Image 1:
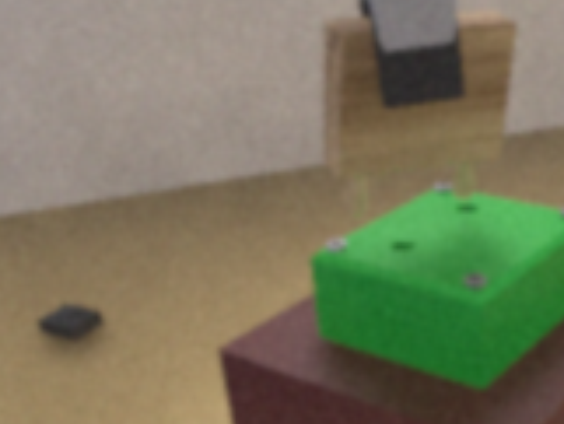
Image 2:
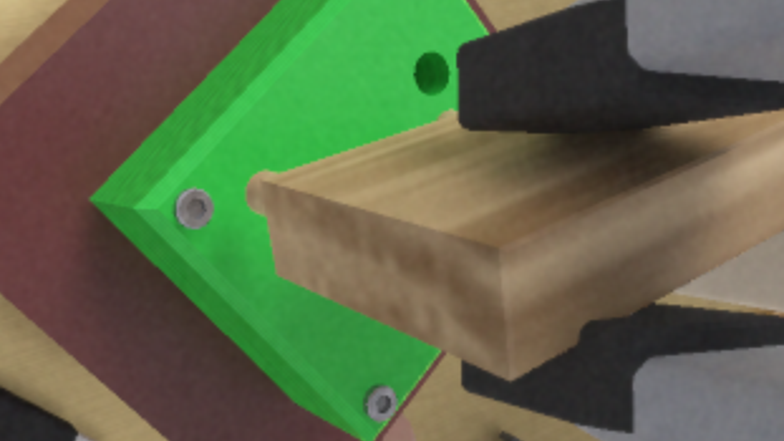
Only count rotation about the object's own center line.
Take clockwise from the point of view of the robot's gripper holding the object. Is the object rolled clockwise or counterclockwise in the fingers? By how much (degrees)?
Counterclockwise, 18°

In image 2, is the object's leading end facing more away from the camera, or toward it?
Away
